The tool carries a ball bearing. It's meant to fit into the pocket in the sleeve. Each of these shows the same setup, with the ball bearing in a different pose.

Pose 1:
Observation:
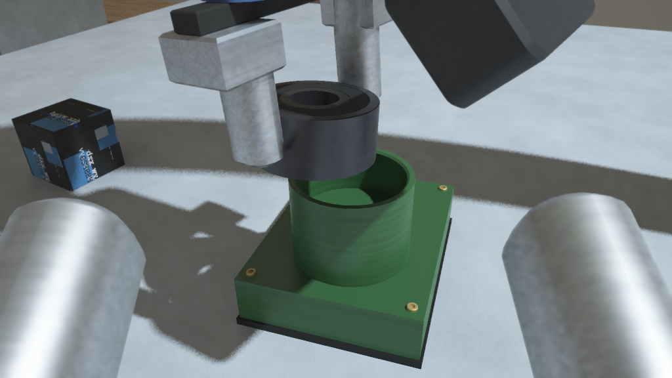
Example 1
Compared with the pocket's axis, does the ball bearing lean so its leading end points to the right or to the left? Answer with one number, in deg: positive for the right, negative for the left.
-2

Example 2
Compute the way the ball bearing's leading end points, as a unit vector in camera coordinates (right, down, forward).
[-0.03, 0.89, 0.46]

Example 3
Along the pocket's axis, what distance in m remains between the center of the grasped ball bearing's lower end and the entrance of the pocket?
0.0177 m

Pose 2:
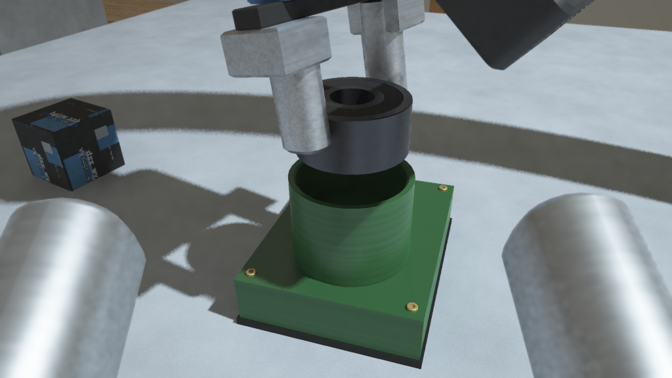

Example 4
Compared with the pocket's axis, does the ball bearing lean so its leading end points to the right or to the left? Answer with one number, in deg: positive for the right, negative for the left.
0

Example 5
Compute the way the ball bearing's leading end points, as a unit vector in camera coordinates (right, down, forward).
[0.01, 0.85, 0.52]

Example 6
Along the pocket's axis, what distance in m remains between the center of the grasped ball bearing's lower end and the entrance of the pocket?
0.0127 m

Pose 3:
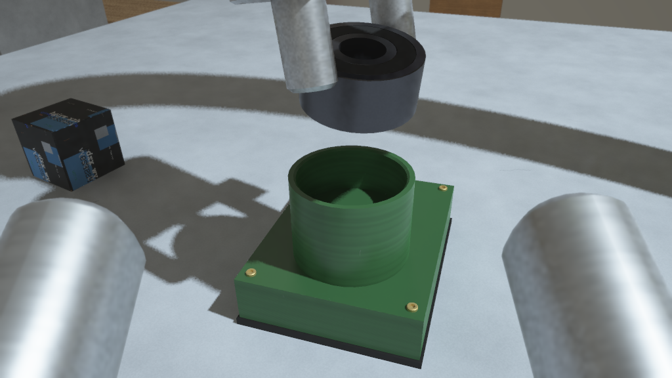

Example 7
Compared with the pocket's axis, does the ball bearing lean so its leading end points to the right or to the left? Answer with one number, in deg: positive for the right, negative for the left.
-4

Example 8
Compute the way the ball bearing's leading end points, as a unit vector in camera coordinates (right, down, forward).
[-0.05, 0.74, 0.67]

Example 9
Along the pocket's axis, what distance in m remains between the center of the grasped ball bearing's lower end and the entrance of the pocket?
0.0315 m

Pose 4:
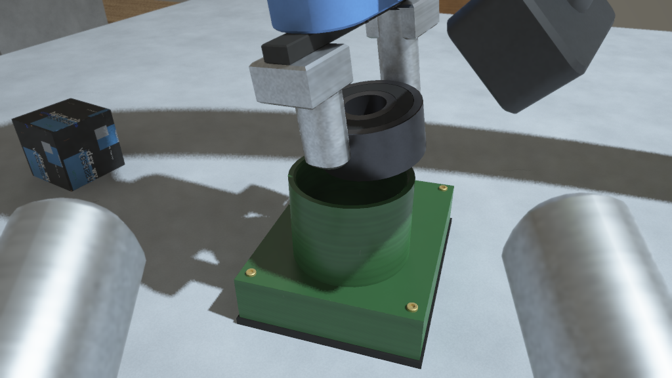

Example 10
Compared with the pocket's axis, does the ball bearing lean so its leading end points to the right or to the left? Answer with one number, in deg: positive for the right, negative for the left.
9

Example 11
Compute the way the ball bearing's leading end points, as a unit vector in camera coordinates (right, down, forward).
[0.17, 0.80, 0.58]

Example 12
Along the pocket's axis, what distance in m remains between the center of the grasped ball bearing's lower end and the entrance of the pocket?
0.0066 m

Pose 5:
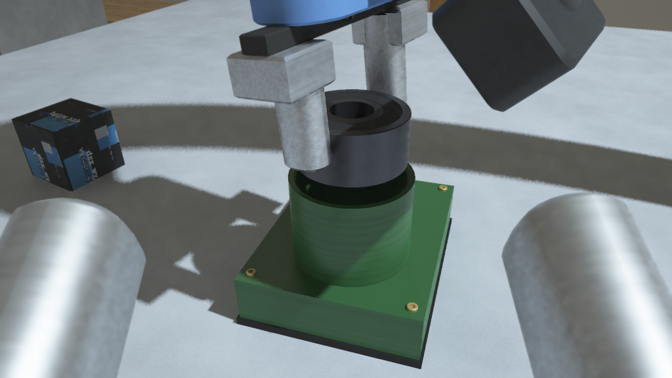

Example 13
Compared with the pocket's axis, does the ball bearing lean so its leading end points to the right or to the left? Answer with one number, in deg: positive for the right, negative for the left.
0

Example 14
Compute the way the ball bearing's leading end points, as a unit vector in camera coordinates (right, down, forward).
[0.01, 0.85, 0.52]

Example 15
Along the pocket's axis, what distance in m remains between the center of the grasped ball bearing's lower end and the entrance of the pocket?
0.0073 m

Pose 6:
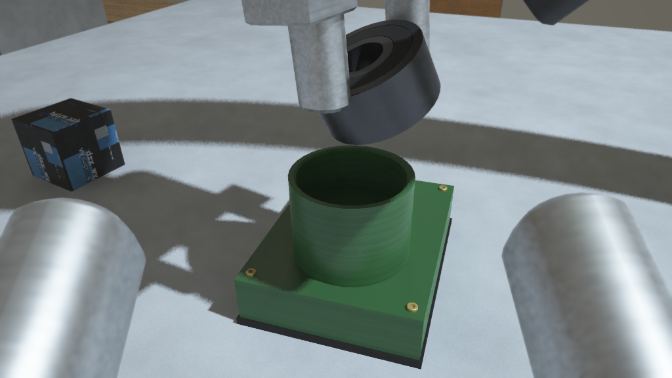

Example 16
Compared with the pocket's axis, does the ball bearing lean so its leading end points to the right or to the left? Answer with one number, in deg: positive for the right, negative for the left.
23

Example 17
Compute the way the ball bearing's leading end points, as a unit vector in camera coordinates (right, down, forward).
[0.42, 0.67, 0.62]

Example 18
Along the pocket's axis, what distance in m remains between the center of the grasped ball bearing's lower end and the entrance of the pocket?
0.0315 m

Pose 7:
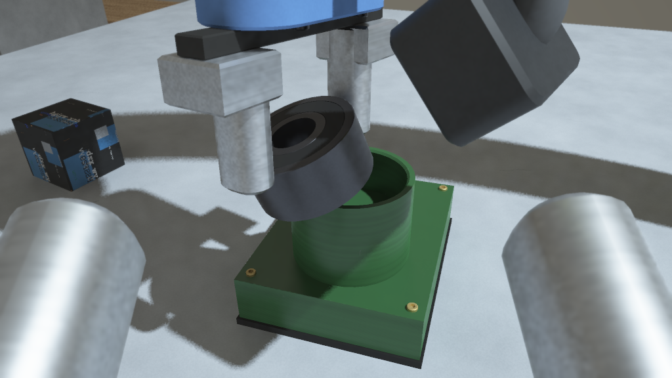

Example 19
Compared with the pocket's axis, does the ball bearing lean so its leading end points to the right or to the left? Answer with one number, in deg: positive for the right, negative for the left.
20

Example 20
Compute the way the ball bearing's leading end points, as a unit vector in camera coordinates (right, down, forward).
[0.35, 0.73, 0.59]

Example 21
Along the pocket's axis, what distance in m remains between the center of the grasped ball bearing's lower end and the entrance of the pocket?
0.0085 m
